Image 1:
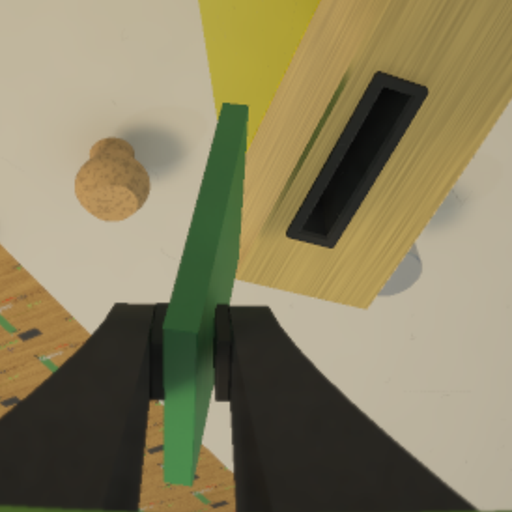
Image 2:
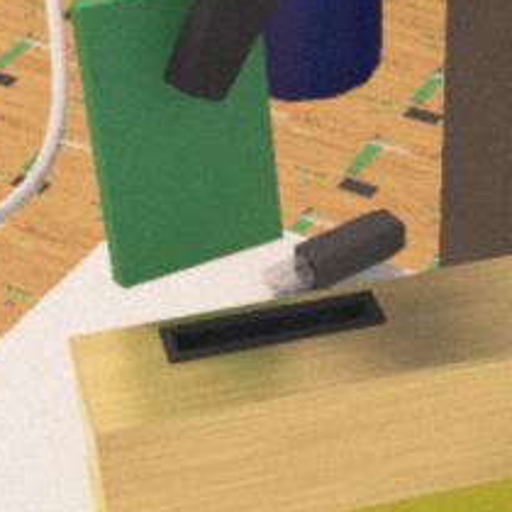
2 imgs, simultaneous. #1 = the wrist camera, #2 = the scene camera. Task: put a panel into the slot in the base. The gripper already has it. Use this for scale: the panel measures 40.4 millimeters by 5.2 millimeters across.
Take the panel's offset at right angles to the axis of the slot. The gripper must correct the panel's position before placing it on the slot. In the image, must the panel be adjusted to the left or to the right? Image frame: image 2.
To the right
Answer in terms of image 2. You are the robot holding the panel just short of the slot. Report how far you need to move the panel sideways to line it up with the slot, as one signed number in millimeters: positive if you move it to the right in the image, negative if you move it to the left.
+14.4 mm
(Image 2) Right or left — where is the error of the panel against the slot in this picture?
Left
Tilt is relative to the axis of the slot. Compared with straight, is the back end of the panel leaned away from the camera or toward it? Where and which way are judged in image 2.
Away from the camera
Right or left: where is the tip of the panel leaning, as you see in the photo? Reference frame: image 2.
right
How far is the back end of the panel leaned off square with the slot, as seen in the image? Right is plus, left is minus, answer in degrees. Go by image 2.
-2°
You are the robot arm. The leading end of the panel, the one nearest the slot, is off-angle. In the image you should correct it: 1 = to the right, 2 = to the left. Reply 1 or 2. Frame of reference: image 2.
2
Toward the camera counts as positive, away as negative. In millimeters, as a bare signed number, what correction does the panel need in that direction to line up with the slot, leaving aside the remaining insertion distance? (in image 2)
21.9
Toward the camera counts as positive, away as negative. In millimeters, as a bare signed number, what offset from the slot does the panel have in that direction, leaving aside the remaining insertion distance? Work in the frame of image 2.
-21.9
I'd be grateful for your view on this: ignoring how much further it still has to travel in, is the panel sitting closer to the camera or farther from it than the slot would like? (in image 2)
farther
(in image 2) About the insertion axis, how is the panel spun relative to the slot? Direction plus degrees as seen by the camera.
CCW 18°
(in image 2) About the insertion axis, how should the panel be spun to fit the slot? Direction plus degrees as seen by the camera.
CW 18°
